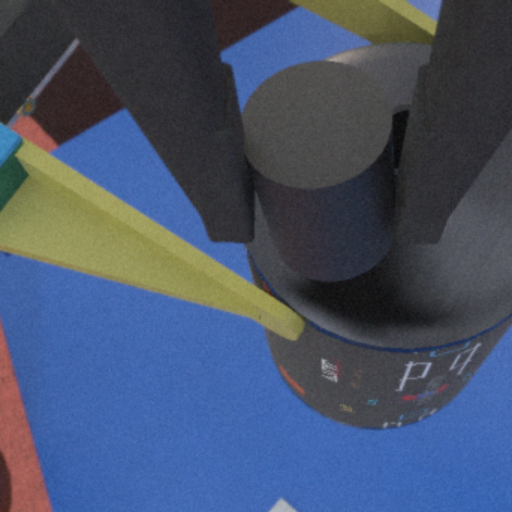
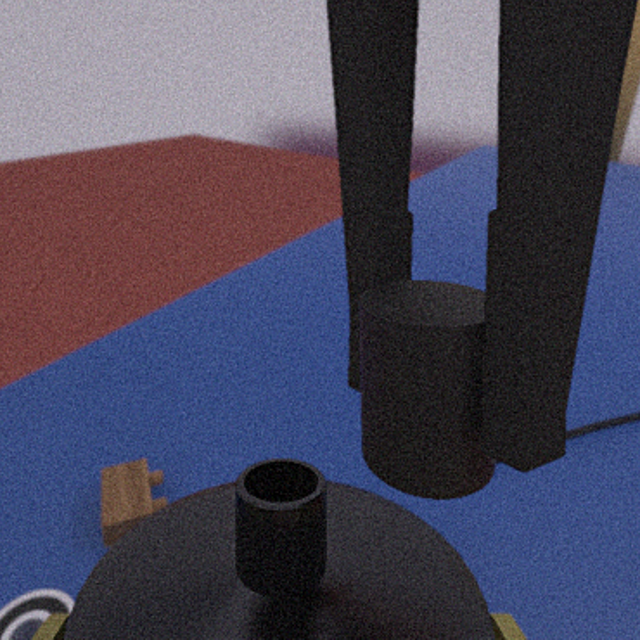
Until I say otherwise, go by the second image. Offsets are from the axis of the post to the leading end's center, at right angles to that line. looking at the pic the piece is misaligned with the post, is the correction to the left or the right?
to the left
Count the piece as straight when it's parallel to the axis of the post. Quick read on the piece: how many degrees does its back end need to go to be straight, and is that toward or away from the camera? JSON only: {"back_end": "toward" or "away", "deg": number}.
{"back_end": "away", "deg": 9.1}
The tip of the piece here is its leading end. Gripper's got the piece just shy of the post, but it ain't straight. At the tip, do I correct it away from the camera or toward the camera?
Toward
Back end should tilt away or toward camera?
away
